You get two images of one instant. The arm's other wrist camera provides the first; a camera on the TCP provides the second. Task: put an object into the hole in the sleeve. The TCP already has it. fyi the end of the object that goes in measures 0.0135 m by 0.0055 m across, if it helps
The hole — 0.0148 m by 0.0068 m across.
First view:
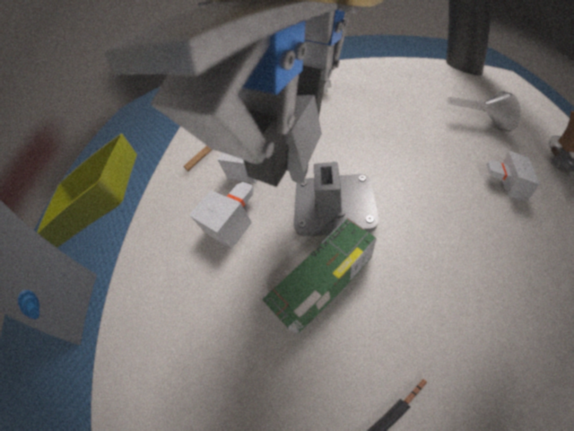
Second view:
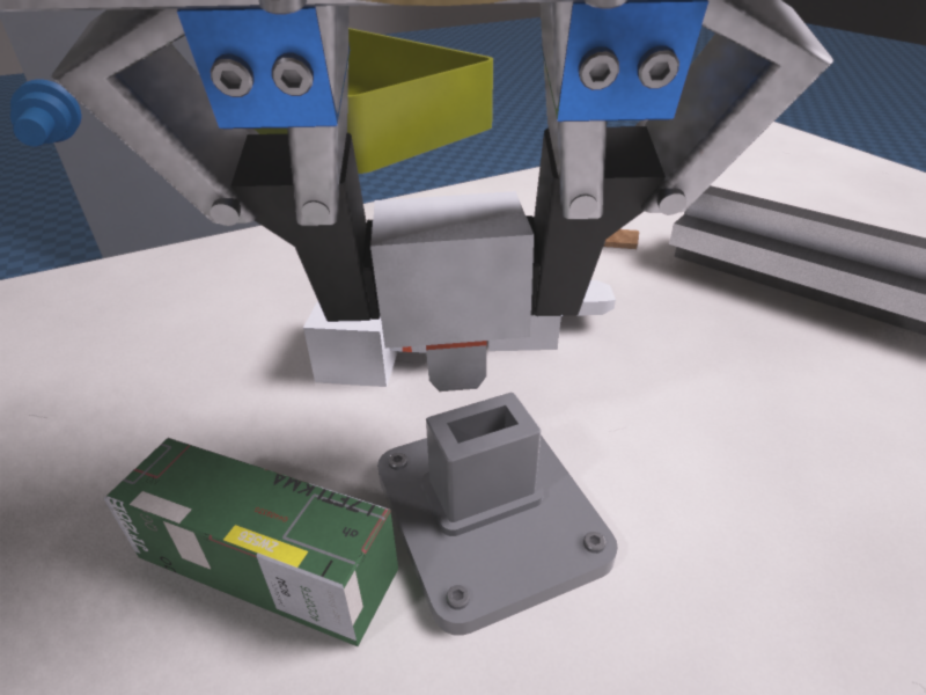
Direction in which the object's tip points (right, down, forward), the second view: [0.04, 0.81, 0.59]
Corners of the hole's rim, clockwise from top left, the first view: [320, 166], [331, 165], [333, 184], [320, 185]
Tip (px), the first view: [302, 177]
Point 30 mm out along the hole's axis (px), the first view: [320, 130]
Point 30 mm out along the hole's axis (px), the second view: [484, 313]

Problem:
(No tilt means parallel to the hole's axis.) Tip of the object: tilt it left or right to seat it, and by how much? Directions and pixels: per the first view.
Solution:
Left by 2°

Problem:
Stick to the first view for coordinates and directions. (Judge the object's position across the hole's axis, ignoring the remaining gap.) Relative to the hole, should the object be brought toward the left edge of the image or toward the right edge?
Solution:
It should be brought toward the right edge.
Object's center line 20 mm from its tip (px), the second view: [454, 315]
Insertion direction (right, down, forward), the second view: [0.01, 0.79, 0.61]
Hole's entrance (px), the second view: [482, 423]
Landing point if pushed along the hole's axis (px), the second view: [457, 386]
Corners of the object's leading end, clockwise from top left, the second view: [438, 382], [476, 378], [477, 388], [439, 392]
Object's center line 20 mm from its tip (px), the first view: [293, 150]

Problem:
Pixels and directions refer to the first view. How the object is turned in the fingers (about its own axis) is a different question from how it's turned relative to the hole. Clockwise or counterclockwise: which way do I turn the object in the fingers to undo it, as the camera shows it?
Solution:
clockwise
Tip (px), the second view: [457, 385]
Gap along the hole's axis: 0.3 mm

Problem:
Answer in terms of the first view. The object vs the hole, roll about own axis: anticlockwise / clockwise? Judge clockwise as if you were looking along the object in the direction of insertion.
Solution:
Clockwise

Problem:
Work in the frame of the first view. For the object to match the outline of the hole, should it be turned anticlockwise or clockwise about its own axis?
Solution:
Anticlockwise
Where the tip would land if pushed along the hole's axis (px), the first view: [302, 177]

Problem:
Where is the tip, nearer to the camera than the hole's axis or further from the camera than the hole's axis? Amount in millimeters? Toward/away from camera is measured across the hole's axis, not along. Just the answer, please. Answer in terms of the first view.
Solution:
1.3 mm further
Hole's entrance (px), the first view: [326, 175]

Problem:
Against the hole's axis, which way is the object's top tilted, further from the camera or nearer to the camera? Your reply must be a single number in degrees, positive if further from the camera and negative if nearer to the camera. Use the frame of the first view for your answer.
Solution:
0
